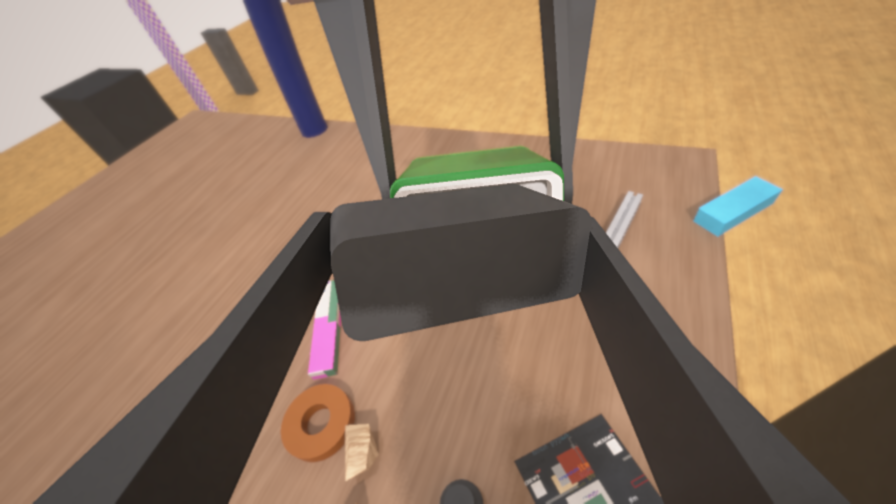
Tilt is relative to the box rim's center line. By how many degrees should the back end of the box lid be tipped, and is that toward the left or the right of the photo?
18°, toward the left.

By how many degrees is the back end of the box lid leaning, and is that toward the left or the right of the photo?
18°, toward the right.

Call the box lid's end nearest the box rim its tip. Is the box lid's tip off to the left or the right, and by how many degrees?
The left, 18°

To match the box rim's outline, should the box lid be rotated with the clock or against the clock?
against

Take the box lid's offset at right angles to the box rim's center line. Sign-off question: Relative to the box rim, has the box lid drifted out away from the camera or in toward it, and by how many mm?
Out away from the camera, 1 mm

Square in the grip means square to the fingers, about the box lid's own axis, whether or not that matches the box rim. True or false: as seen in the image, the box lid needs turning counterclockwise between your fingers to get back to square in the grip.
False

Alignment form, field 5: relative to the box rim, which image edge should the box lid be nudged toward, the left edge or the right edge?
Right edge

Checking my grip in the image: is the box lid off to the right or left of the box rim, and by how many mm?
Left, 14 mm

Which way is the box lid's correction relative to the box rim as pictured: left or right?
Right
